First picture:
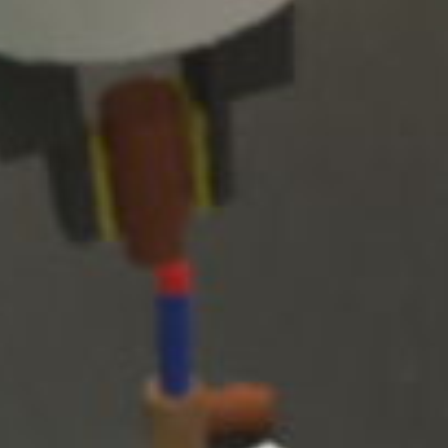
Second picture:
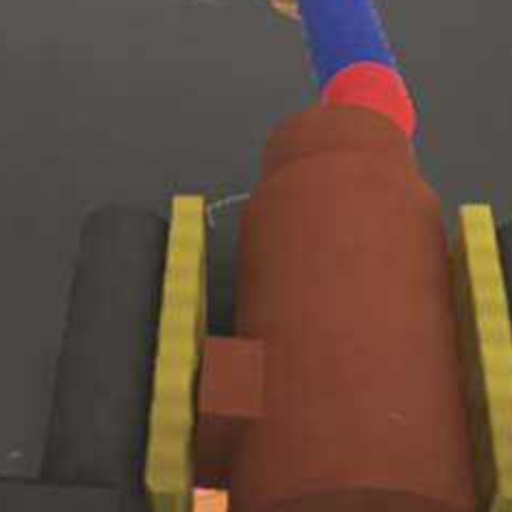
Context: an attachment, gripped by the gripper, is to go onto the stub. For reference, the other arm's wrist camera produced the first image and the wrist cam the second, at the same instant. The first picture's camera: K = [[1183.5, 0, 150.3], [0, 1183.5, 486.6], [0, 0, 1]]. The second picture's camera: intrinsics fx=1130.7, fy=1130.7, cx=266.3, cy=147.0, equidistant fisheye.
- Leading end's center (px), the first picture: [154, 250]
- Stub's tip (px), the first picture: [172, 269]
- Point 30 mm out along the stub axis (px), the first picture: [169, 143]
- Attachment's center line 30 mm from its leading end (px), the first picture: [142, 132]
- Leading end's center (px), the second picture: [338, 158]
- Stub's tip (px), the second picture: [371, 124]
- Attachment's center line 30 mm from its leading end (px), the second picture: [350, 456]
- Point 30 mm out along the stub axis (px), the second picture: [442, 361]
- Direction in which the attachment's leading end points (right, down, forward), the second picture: [0.02, -0.67, 0.75]
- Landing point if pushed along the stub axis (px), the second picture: [329, 123]
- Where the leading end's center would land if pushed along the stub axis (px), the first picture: [155, 272]
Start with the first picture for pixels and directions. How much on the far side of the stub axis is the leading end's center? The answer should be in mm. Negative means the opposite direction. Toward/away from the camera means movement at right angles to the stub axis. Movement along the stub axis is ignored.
-1.0
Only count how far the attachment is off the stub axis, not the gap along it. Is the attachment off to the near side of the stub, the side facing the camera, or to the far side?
near
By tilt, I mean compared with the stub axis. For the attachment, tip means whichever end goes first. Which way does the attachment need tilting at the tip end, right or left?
Left
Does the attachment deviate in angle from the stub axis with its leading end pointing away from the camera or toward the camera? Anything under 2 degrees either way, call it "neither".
Away
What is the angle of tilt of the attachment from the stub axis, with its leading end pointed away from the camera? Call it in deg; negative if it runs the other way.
9
